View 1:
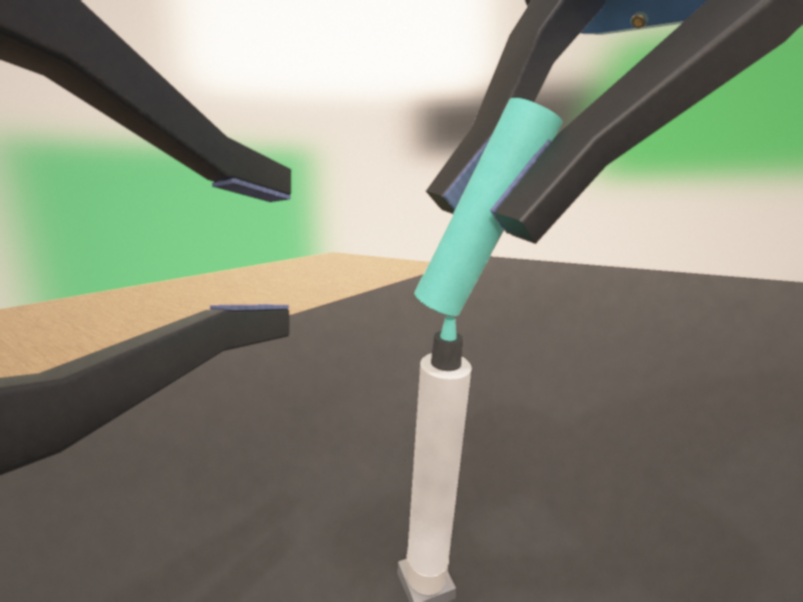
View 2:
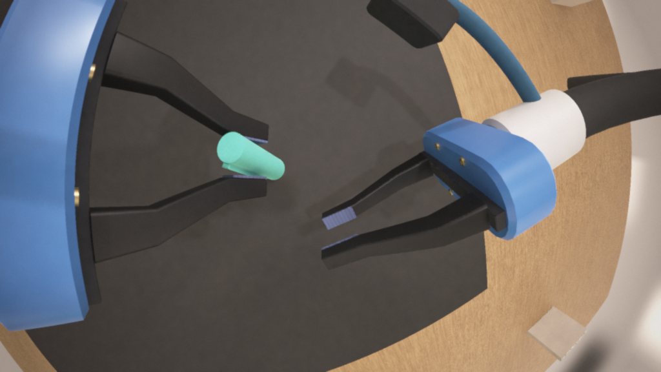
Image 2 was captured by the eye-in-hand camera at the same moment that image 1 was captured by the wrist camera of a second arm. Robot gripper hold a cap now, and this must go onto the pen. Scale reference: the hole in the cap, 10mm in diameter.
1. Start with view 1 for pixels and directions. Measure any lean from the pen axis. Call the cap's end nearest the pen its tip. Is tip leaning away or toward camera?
toward
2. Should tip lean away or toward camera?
away
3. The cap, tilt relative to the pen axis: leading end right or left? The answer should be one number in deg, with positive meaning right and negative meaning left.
-22
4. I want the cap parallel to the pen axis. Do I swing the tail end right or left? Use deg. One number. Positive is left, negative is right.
22
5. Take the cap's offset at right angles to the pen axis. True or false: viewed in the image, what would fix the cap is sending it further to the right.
True
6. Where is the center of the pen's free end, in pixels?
(450, 318)
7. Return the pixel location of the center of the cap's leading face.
(436, 303)
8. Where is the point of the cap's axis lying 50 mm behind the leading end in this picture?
(526, 128)
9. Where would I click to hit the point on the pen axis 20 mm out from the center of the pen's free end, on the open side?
(456, 249)
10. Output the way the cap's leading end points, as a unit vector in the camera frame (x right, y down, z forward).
[-0.41, 0.86, 0.29]
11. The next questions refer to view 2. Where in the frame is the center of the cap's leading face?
(274, 169)
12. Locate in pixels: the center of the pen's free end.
(269, 165)
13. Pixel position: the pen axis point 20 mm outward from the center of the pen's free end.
(268, 164)
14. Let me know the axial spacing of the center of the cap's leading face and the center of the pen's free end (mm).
4.3 mm
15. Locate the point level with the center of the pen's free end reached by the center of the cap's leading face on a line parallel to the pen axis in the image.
(274, 169)
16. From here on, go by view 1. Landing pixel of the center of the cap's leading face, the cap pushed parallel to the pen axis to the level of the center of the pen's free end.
(435, 317)
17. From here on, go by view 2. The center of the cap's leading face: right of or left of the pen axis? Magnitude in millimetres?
Right, 3.4 mm
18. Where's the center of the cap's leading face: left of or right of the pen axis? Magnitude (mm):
Right, 3.4 mm
